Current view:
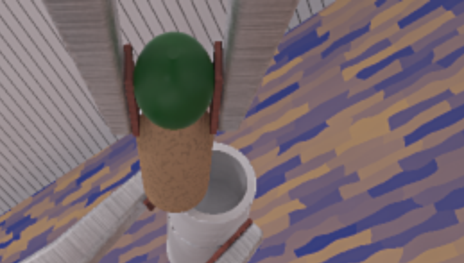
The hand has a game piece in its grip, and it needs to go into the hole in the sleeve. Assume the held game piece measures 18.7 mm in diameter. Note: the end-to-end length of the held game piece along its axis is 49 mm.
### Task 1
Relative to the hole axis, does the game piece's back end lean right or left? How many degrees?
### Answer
Left, 2°

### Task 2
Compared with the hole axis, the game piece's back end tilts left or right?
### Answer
Left

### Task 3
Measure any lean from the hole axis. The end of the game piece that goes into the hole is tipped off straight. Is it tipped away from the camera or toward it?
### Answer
away

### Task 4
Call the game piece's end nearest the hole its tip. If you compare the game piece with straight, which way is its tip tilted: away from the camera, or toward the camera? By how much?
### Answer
Away from the camera, 7 degrees

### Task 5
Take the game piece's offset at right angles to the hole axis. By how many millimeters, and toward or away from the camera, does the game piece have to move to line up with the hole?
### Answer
1.9 mm away from the camera.

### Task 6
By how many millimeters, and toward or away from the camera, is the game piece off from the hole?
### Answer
1.9 mm toward the camera.
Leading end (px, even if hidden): (175, 181)
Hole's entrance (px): (212, 181)
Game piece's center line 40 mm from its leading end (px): (173, 84)
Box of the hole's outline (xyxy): [178, 149, 247, 214]
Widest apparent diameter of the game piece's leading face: 63 px
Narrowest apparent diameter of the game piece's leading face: 61 px
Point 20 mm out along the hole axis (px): (221, 133)
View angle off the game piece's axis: 27°
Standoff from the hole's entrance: 1.2 mm
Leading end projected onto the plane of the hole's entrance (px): (175, 183)
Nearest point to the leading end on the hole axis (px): (213, 179)
